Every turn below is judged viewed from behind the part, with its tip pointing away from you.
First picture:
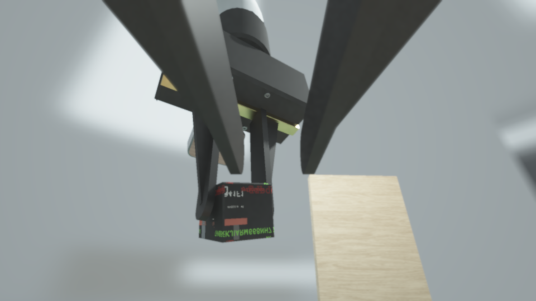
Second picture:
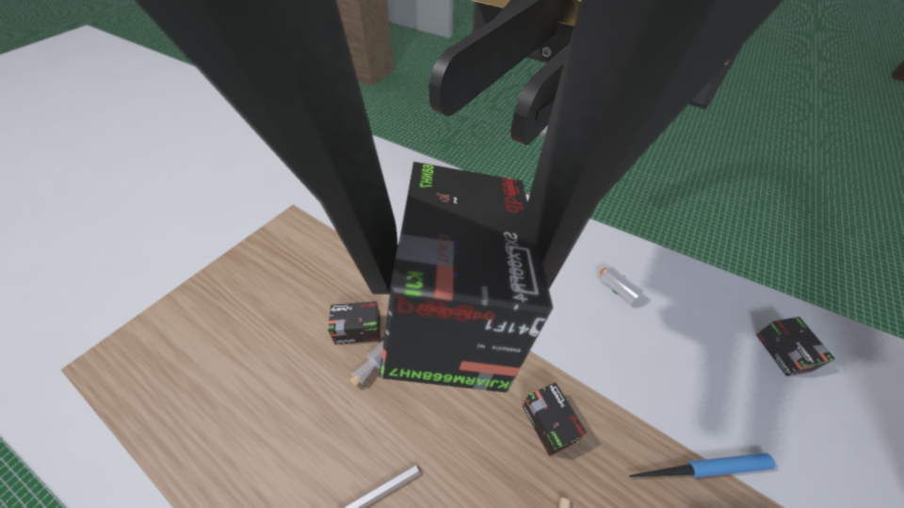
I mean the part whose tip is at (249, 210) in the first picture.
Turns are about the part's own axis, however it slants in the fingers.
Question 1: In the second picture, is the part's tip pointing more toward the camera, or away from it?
Away

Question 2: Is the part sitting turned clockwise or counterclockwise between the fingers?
Clockwise

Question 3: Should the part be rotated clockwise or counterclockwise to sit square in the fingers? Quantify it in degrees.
Counterclockwise, 12°
